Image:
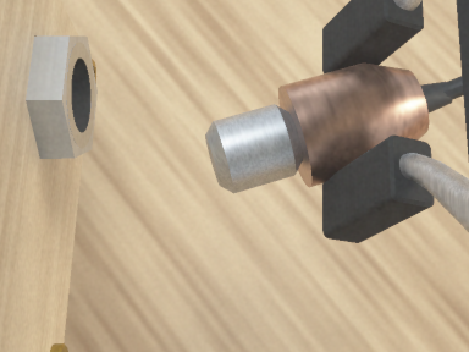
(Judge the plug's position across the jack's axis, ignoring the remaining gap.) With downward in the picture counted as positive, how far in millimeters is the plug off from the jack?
+11 mm
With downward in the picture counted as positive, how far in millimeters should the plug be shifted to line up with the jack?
-11 mm
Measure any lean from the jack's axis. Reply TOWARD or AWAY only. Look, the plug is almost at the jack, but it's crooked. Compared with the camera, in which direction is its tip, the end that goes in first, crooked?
TOWARD
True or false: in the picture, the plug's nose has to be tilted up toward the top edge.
True
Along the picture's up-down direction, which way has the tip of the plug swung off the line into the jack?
Downward
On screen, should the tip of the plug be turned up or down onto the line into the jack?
up
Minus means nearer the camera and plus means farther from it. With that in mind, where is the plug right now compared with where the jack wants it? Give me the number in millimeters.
-9 mm
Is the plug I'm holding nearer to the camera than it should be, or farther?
It's nearer than it should be.
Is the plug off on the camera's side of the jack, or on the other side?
the camera's side
